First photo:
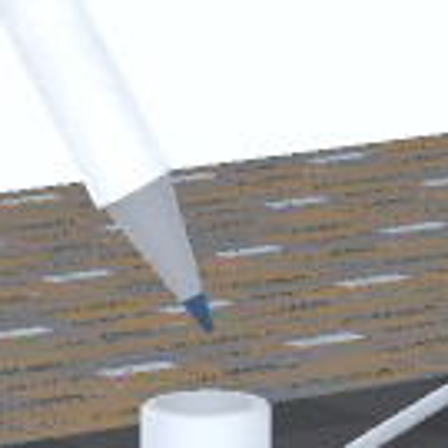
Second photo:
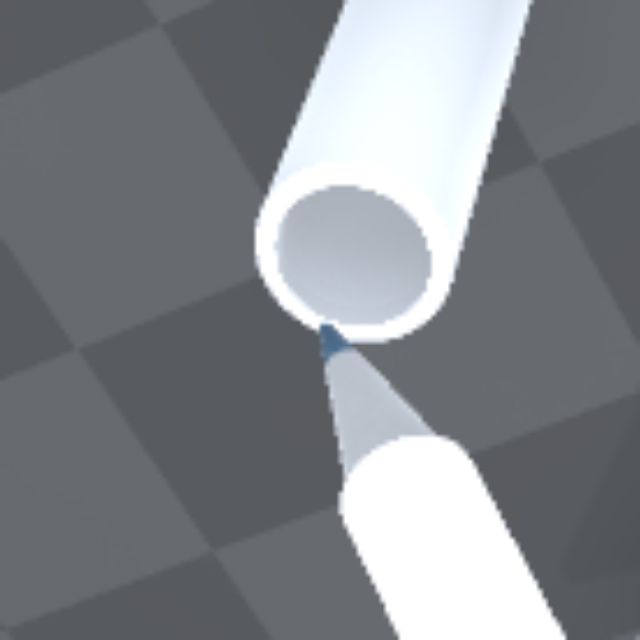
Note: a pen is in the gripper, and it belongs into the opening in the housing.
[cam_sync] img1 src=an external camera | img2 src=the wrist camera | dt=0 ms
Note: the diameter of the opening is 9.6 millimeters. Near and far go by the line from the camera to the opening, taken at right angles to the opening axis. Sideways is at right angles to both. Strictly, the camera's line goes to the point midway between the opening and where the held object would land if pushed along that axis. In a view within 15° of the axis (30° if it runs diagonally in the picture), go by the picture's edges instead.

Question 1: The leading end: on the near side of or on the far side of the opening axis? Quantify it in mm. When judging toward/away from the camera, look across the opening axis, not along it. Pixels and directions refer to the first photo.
1.3 mm to the far side

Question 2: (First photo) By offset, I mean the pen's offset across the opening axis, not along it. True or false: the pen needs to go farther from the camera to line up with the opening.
False

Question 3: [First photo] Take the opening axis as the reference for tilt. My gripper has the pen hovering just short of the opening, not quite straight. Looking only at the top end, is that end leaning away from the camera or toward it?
Away from the camera.

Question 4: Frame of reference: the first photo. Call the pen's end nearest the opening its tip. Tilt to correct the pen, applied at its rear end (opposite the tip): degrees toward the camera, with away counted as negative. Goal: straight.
6°

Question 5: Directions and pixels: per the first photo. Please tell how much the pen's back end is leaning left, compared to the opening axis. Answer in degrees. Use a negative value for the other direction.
27
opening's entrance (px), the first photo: [205, 403]
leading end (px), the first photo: [210, 332]
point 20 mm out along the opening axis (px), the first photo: [206, 194]
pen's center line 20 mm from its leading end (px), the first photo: [112, 146]
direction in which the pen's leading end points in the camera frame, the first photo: [0.48, 0.87, 0.10]
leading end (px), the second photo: [325, 326]
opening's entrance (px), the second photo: [353, 257]
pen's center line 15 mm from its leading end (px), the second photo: [405, 485]
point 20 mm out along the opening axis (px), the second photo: [294, 427]
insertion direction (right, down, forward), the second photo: [0.04, -0.62, 0.78]
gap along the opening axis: 6.6 mm
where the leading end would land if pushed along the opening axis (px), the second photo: [343, 273]
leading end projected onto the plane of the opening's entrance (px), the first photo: [210, 400]
